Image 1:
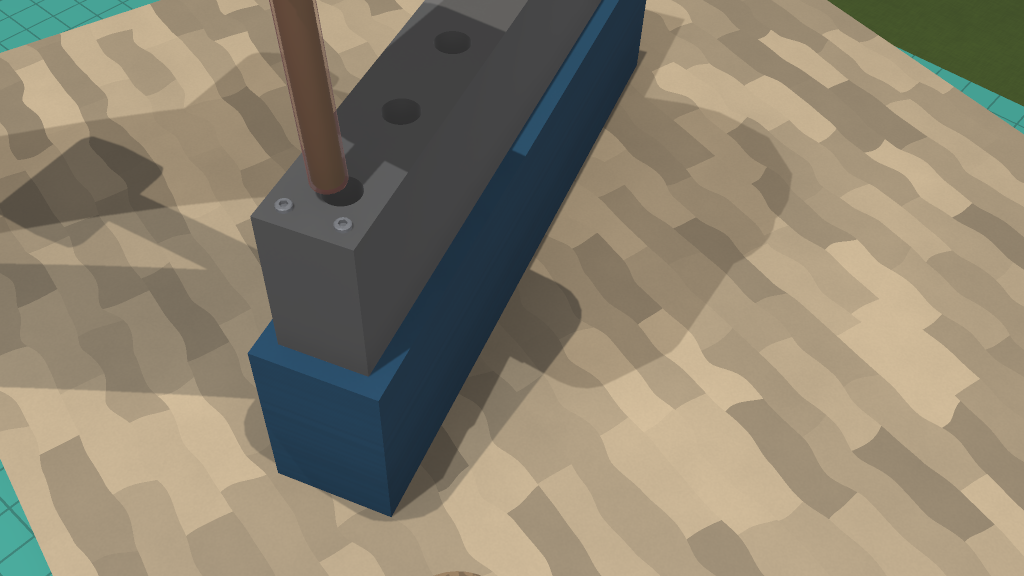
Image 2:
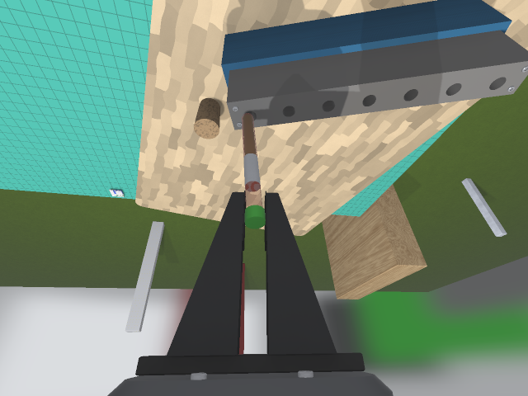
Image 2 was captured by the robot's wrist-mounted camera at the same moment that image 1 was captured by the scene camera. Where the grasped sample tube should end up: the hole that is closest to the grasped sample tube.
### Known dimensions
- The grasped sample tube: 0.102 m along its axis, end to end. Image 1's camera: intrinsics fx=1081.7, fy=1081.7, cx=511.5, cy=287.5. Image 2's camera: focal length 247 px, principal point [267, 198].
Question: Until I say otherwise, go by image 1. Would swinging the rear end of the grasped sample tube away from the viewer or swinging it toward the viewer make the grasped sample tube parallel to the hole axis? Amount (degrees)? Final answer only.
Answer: Toward, 6°

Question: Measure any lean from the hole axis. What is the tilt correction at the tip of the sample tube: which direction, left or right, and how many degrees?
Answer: Left, 3°

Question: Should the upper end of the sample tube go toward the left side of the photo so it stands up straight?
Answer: No

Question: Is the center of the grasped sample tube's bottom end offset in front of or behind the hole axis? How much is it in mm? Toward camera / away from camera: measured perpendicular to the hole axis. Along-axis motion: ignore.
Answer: In front, 0.6 mm
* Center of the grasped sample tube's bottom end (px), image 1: [329, 183]
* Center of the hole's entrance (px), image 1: [342, 191]
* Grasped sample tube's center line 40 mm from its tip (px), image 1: [297, 26]
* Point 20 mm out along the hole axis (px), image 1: [333, 124]
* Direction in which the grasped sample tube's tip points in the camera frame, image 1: [0.04, 0.73, 0.69]
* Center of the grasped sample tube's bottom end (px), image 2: [247, 117]
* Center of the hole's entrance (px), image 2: [250, 116]
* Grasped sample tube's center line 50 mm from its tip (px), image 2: [250, 158]
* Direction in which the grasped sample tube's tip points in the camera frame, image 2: [-0.09, -0.75, 0.66]
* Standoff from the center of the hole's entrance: 3.4 mm
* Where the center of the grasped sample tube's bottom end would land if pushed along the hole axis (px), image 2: [247, 115]
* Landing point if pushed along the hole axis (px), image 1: [330, 194]
